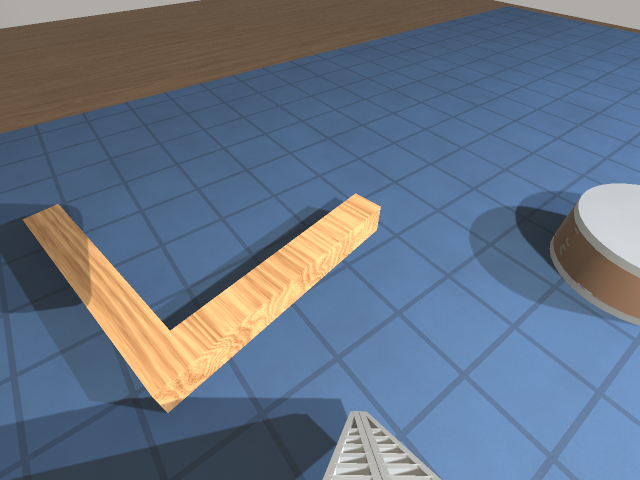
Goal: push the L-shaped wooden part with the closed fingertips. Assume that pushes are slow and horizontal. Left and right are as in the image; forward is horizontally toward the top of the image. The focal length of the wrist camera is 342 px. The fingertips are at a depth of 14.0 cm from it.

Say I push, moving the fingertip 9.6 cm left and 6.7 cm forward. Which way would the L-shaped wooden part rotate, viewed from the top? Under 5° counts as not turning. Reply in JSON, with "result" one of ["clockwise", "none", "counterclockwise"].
{"result": "clockwise"}

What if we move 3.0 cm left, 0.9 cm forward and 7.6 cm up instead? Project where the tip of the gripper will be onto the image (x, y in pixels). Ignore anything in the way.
(267, 303)

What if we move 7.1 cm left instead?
(184, 427)
